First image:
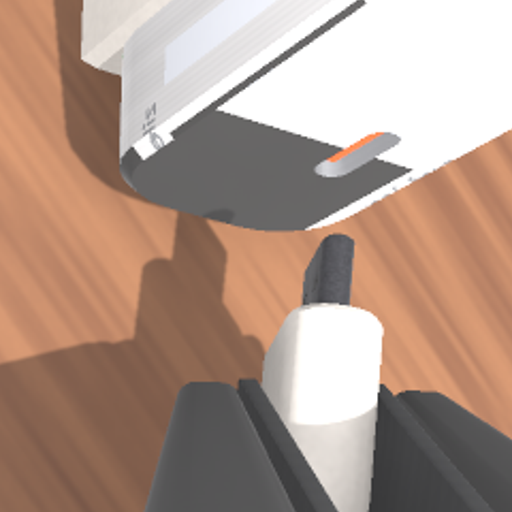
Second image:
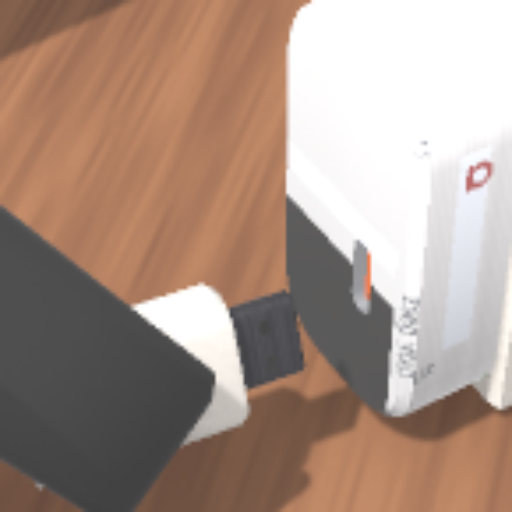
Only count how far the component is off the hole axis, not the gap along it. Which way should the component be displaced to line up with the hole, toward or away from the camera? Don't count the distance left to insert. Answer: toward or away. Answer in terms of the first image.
toward
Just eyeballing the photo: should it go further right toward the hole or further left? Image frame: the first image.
It should go further right.
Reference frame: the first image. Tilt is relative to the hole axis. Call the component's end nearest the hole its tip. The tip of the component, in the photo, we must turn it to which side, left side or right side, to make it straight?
left
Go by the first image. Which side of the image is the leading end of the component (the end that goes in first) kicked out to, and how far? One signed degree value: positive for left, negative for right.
-4.2°
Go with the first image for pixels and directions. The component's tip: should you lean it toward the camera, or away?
toward
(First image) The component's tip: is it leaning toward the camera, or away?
away
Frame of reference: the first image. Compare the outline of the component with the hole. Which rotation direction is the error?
Counterclockwise
